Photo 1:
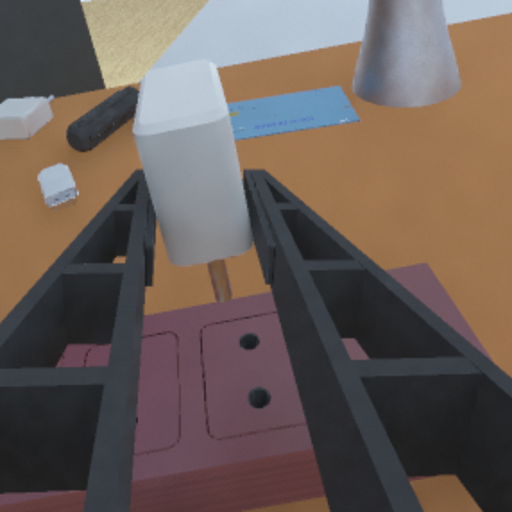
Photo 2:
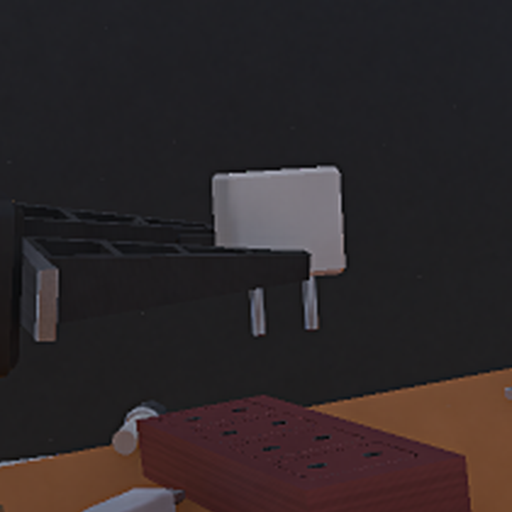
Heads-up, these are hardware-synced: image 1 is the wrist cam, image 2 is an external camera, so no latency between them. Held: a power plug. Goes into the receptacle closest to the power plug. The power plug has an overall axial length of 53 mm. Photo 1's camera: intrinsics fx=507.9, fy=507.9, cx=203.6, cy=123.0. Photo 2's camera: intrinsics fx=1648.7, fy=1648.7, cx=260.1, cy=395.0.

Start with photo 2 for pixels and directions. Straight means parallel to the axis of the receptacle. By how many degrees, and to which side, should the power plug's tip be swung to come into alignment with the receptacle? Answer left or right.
3 degrees, right

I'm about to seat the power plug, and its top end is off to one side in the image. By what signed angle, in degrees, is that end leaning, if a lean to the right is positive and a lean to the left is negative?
3°

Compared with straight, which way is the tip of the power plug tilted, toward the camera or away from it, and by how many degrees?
Toward the camera, 2°

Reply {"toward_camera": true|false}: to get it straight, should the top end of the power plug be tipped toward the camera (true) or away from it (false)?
{"toward_camera": true}

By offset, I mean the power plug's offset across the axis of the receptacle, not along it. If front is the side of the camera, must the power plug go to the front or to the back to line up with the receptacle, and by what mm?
To the front, 4.2 mm.

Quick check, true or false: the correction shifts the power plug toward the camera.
True

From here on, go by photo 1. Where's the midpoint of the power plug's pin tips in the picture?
[220, 272]

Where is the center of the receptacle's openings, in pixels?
[253, 368]

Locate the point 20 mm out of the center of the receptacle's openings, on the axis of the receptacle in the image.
[244, 320]

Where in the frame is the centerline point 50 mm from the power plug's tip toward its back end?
[180, 100]

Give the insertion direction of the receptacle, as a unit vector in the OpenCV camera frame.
[0.18, 0.88, 0.45]

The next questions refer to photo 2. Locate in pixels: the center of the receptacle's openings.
[296, 442]

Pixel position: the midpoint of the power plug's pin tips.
[285, 332]

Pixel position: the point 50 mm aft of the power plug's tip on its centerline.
[275, 180]

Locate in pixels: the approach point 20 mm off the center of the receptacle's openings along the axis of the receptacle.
[289, 384]

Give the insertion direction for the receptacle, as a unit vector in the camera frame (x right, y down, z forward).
[0.12, 0.98, 0.17]

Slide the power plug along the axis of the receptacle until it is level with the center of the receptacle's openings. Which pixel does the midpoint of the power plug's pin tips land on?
[298, 440]

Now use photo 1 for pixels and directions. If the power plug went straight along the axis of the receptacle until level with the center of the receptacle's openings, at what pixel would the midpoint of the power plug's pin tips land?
[240, 363]
